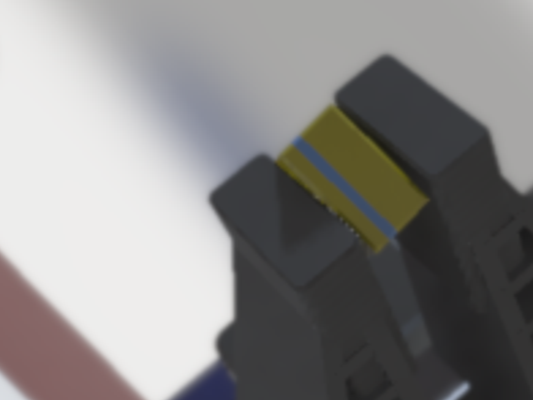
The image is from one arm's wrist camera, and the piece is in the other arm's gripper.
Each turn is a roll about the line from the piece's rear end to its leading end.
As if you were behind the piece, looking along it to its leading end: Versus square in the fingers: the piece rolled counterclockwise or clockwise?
clockwise
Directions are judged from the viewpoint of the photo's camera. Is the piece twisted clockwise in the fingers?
no
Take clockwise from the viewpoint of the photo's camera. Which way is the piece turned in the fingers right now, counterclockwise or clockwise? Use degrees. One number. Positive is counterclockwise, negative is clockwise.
+6
